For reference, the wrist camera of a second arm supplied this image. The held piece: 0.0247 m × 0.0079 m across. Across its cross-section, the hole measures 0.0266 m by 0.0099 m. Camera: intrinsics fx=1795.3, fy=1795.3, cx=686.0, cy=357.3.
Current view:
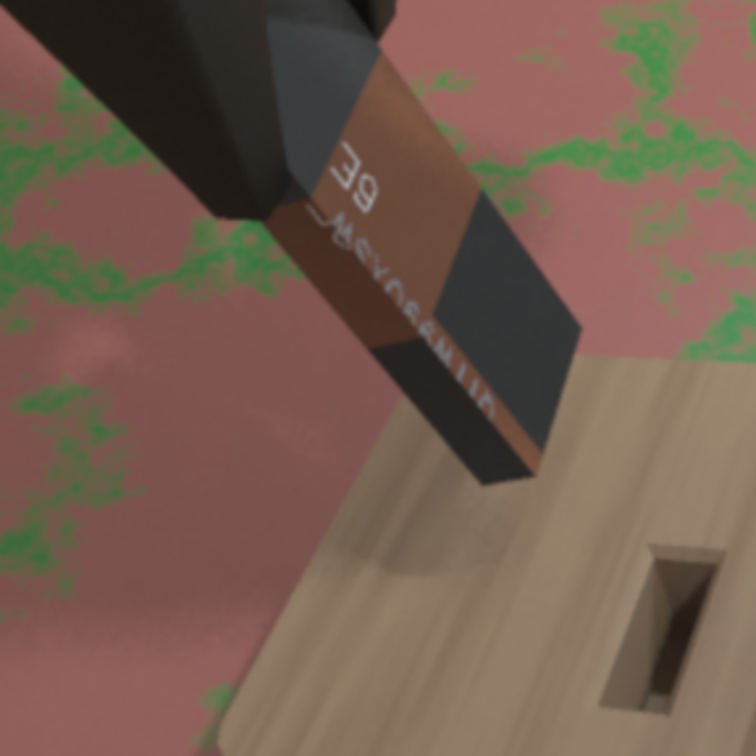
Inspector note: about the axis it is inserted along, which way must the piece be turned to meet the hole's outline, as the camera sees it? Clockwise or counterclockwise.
clockwise
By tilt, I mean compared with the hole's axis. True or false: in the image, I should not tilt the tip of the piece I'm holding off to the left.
False
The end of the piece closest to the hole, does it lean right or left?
It leans right.
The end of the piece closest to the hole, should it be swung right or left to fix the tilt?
It should be swung left.
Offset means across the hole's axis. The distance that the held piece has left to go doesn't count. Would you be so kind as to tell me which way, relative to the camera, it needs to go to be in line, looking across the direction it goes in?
Toward the camera
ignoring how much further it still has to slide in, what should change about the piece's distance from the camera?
make it closer
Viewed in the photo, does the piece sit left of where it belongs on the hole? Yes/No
Yes
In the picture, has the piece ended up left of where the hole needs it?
Yes
